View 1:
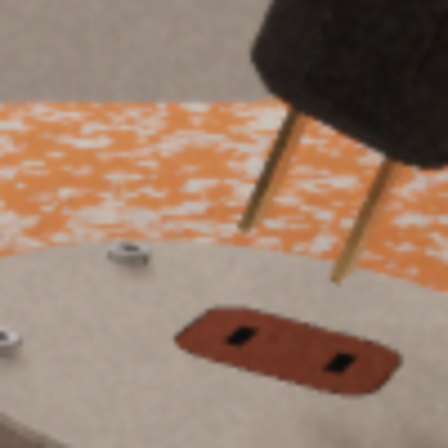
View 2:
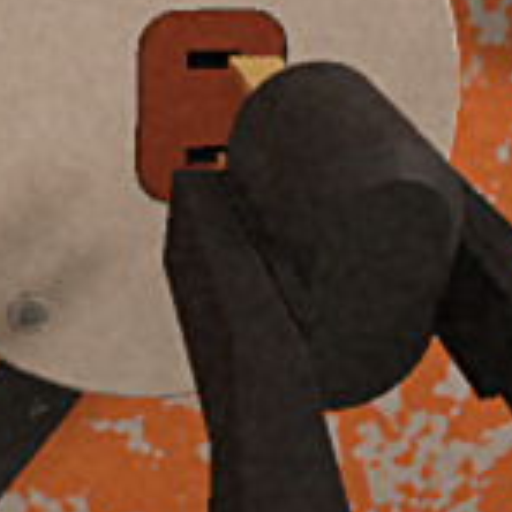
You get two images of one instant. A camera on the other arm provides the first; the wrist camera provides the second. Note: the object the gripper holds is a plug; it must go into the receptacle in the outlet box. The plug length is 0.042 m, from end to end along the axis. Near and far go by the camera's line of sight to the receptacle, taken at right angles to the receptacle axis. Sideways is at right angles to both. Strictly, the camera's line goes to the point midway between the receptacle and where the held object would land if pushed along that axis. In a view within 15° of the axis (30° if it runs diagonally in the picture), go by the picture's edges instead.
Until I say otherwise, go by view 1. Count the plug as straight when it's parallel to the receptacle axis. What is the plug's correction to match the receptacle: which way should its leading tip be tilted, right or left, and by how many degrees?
Right, 13 degrees
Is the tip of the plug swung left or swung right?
It's swung left.
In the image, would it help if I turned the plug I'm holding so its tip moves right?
Yes
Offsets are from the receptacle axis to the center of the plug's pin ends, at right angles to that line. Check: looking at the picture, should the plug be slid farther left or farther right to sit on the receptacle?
Farther right
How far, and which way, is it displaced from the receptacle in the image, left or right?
1.4 mm left
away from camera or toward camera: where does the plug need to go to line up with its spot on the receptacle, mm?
toward camera, 1.2 mm
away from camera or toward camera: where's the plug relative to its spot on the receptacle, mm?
away from camera, 1.2 mm
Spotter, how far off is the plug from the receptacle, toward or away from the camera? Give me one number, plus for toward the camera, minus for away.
-1.2 mm
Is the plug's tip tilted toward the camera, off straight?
No.
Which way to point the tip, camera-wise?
Toward the camera.
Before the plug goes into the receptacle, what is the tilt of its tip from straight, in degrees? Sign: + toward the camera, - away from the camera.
-4°
